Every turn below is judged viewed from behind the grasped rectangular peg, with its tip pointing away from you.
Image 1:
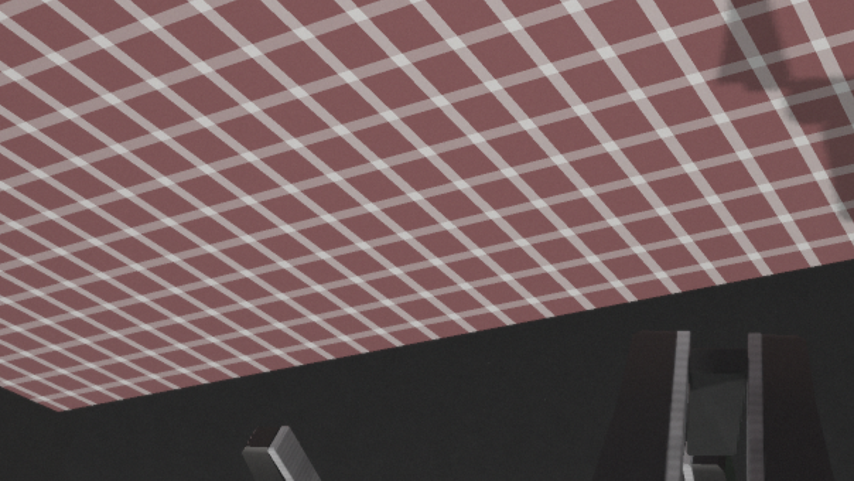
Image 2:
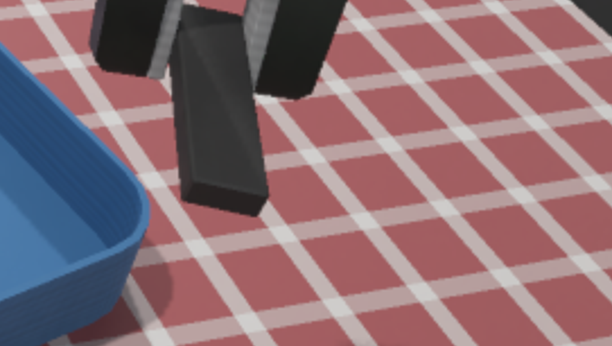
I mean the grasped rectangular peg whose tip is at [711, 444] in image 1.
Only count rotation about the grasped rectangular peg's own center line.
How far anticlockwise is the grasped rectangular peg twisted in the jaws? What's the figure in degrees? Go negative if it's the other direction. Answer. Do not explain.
3
